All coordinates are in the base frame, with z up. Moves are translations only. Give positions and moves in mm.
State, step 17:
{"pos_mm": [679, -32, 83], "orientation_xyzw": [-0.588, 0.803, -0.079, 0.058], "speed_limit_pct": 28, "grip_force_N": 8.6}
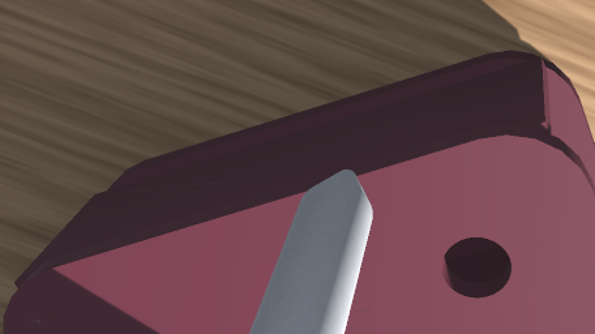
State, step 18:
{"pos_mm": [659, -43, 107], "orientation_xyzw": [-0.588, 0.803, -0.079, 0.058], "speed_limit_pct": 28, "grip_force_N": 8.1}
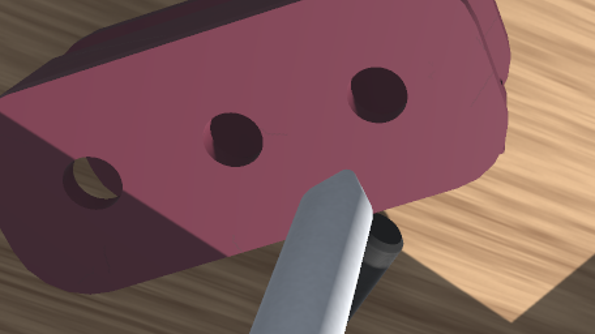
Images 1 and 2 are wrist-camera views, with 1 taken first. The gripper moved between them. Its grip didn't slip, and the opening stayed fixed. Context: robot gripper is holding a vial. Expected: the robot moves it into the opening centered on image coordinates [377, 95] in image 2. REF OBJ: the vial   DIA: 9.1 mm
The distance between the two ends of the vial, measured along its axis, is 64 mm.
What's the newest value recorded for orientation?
[-0.588, 0.803, -0.079, 0.058]
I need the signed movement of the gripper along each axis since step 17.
[-20, -11, 24]
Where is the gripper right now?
[659, -43, 107]
